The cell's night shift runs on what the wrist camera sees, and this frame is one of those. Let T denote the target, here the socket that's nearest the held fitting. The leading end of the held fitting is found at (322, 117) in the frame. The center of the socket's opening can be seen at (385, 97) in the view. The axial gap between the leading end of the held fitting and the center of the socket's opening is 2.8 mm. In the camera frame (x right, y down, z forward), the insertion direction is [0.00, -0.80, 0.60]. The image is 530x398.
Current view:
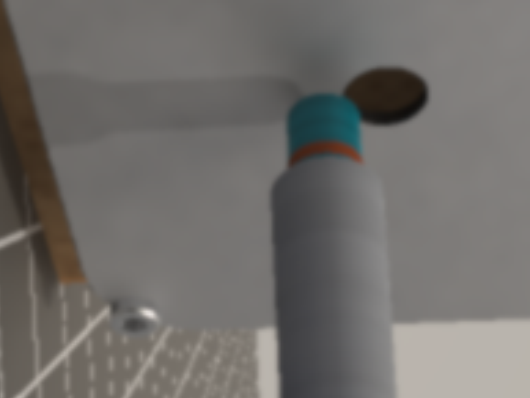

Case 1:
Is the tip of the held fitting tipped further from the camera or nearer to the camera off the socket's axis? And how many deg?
further, 2°

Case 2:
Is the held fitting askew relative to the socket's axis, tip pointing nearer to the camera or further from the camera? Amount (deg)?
further, 2°

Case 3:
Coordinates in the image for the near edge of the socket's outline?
(383, 68)

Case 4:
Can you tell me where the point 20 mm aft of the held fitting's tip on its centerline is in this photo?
(331, 274)

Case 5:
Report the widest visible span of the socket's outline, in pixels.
83 px

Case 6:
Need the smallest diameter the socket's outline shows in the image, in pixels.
56 px

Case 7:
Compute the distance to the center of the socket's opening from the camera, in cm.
13.1 cm

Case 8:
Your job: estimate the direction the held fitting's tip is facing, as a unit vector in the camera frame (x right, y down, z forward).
[0.01, -0.78, 0.63]

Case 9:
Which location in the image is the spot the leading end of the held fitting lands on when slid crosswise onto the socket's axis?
(387, 117)

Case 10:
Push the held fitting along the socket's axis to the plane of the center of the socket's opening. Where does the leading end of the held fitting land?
(321, 97)

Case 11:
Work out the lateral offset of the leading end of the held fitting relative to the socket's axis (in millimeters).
6.6 mm
